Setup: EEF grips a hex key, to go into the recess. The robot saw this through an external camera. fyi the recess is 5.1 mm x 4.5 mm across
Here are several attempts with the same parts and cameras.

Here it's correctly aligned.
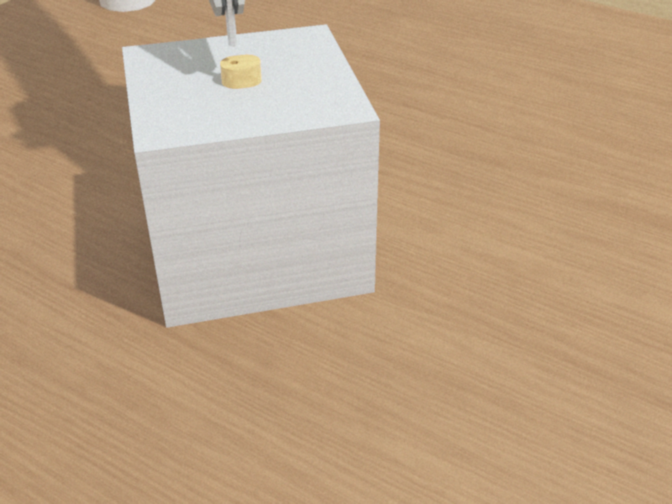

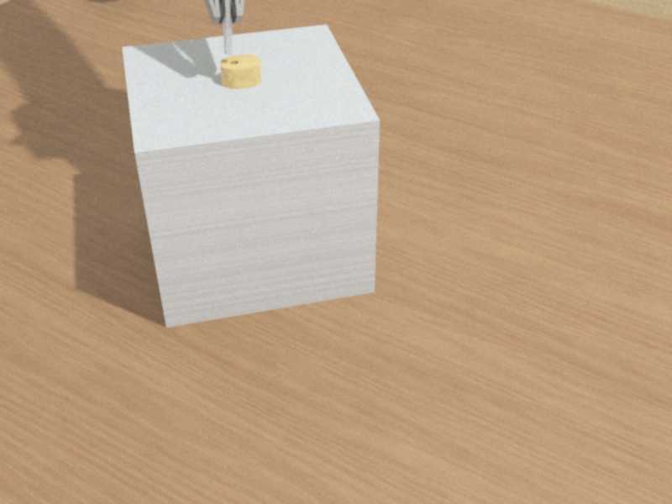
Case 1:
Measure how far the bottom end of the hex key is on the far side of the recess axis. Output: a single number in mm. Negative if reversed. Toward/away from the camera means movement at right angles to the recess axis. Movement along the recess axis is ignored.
0

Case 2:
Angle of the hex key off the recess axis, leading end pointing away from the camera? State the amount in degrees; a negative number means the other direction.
+5

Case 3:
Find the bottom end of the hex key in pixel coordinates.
(228, 52)

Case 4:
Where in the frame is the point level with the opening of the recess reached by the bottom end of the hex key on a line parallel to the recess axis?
(229, 62)

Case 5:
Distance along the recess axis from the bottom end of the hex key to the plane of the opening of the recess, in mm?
6 mm

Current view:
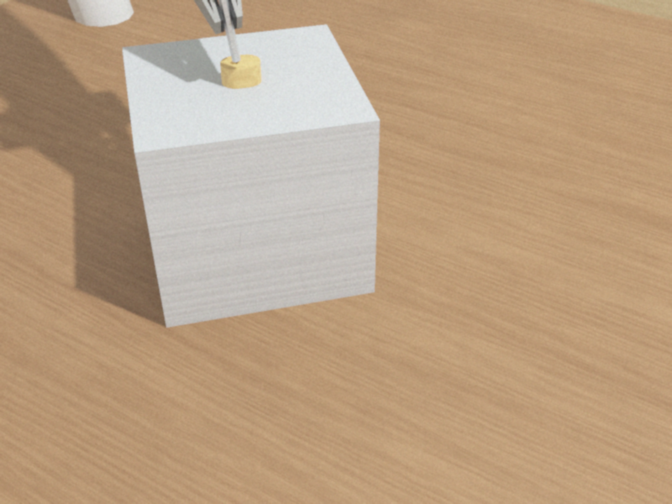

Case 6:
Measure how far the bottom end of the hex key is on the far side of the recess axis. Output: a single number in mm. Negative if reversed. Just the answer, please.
-9

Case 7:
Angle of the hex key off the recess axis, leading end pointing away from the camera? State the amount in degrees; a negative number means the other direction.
-6

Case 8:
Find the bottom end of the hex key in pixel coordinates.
(236, 60)

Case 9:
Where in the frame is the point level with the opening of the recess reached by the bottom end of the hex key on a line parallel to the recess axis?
(237, 70)

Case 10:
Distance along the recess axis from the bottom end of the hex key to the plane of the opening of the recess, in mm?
5 mm

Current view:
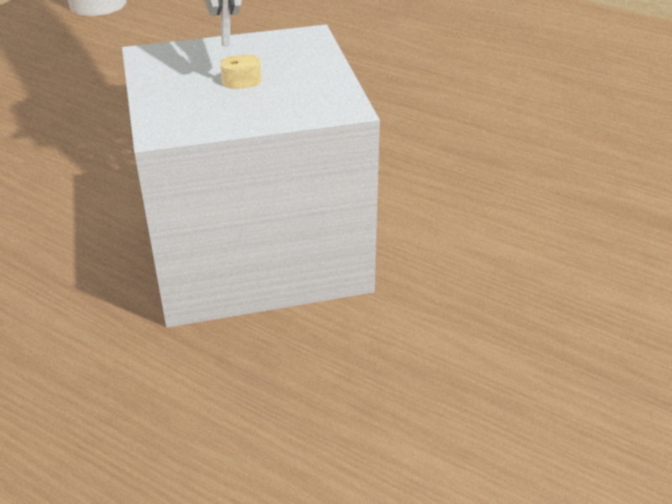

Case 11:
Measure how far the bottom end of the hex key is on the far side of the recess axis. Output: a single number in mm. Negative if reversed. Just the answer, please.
0

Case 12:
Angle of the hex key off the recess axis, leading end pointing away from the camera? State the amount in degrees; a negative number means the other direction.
-1

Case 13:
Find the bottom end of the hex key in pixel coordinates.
(225, 45)

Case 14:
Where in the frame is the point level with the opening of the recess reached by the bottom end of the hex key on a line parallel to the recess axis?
(227, 62)

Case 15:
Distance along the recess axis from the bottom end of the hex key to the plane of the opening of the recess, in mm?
10 mm

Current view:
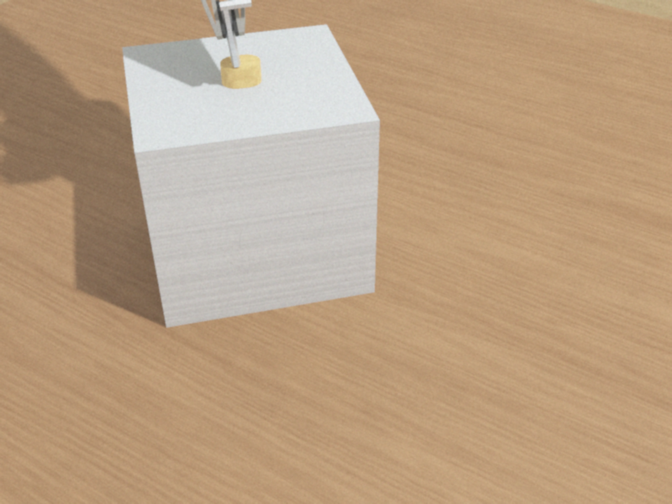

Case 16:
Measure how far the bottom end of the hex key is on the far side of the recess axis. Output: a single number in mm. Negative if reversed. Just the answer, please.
-6

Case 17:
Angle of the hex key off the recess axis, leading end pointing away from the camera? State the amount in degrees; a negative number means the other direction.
+12

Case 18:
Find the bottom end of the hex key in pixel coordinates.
(236, 65)

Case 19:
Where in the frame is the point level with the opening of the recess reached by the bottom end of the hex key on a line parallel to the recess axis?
(236, 67)

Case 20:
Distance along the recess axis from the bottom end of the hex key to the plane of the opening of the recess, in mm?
1 mm
